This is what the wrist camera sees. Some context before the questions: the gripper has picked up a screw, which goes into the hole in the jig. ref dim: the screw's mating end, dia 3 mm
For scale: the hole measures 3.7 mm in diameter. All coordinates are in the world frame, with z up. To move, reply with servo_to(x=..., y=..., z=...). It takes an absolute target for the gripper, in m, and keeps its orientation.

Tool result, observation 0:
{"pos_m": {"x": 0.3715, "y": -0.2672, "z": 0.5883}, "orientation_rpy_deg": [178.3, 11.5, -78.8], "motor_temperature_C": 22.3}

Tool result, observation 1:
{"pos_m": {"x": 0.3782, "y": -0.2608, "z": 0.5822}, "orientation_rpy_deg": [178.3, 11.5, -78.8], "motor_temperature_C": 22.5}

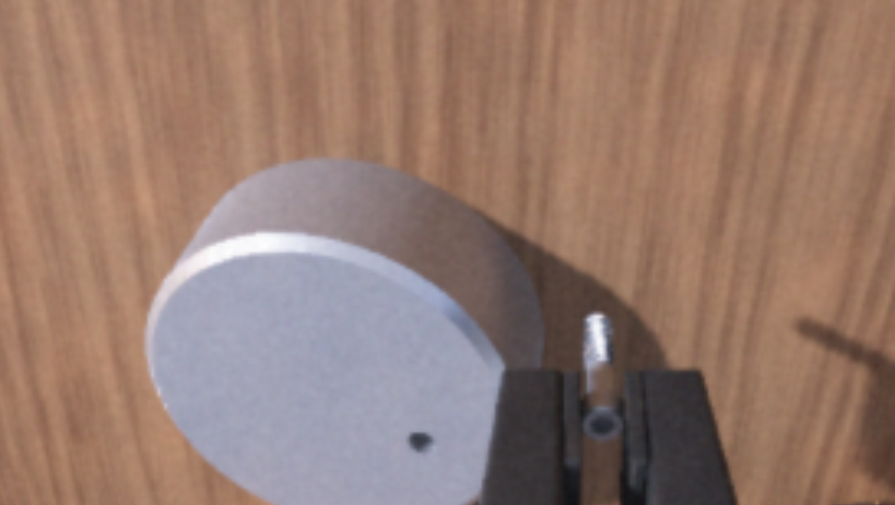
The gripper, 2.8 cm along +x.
servo_to(x=0.4062, y=-0.2608, z=0.5822)
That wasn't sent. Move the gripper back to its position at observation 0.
servo_to(x=0.3715, y=-0.2672, z=0.5883)
